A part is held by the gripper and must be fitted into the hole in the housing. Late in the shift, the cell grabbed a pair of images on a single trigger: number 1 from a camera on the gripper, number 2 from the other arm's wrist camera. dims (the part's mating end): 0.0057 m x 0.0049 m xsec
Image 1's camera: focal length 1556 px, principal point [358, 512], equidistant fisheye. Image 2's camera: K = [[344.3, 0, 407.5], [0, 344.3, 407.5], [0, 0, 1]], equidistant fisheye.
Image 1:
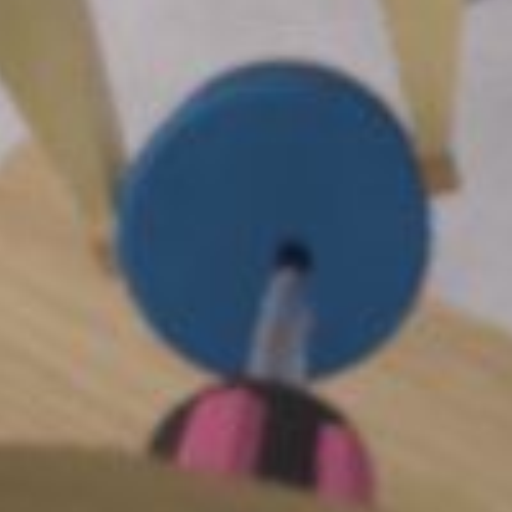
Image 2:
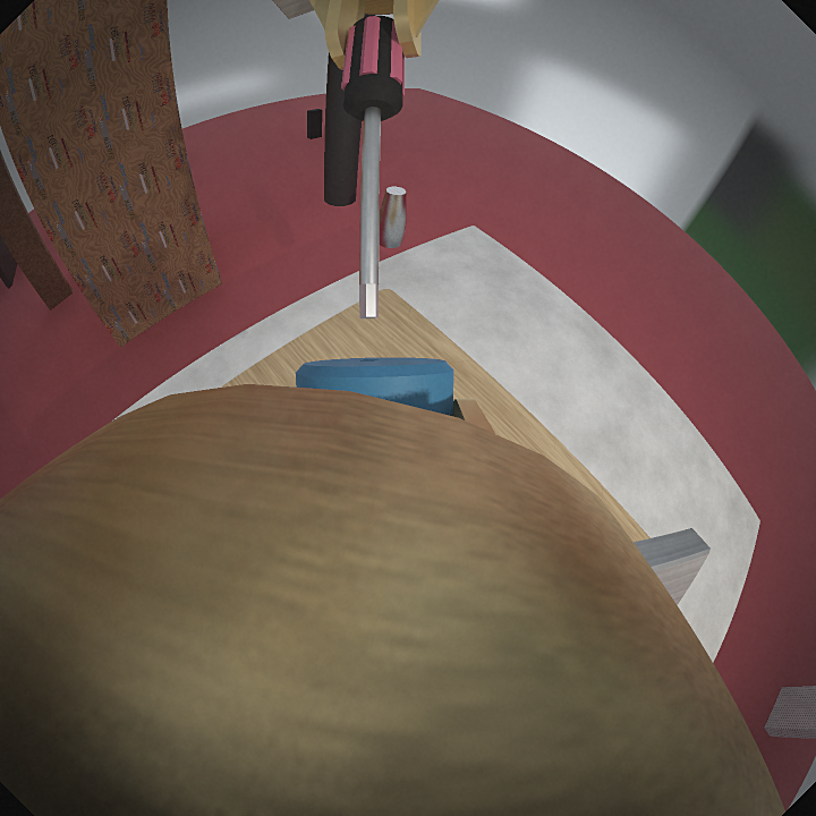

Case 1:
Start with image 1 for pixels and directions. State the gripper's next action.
Turn the part 13° counterclockwise, as seen from its back end. Move the part 1.3 mm toward the top of the picture. Then slide it straight in.
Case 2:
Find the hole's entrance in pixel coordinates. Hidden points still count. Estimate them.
[292, 259]
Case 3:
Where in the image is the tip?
[291, 288]
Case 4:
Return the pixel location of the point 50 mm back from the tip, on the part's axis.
[271, 401]
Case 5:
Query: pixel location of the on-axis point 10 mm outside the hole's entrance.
[289, 275]
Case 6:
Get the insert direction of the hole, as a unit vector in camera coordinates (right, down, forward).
[0.00, -0.36, 0.93]
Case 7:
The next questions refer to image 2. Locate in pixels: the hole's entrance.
[369, 360]
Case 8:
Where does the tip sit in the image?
[369, 318]
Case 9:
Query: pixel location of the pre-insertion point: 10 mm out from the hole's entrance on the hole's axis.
[369, 325]
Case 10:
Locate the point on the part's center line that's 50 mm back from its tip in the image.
[370, 165]
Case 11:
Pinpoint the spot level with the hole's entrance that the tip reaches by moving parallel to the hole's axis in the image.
[369, 360]
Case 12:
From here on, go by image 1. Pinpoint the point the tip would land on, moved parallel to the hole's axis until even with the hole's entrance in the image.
[294, 268]
